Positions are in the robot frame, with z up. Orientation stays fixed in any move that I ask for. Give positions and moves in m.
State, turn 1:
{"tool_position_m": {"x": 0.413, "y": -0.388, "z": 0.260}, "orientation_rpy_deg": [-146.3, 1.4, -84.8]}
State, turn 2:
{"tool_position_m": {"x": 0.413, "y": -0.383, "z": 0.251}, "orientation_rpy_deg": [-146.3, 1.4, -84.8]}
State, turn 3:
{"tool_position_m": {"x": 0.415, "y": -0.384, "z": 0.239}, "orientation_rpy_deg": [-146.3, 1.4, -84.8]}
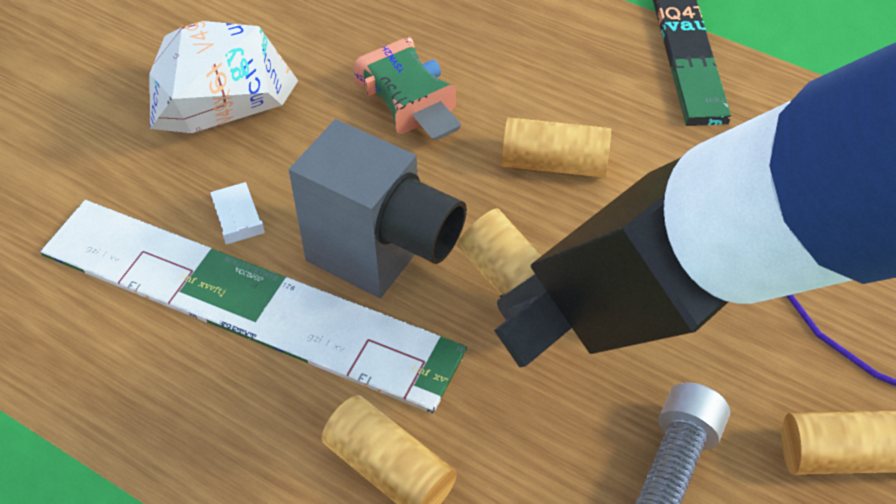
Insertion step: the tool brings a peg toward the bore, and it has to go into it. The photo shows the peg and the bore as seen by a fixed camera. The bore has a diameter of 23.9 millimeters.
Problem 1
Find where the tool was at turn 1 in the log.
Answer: {"x": 0.413, "y": -0.388, "z": 0.260}

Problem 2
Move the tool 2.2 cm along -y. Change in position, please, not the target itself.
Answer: {"x": 0.000, "y": -0.022, "z": 0.000}
